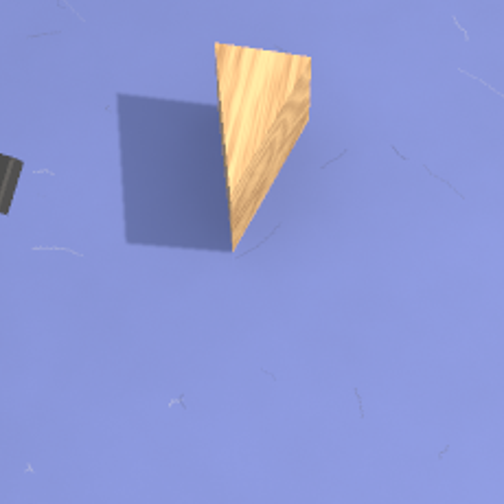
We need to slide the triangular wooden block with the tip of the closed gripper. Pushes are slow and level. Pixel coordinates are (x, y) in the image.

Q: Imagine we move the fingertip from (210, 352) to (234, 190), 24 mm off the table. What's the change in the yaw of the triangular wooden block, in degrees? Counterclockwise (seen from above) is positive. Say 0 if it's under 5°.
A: 0
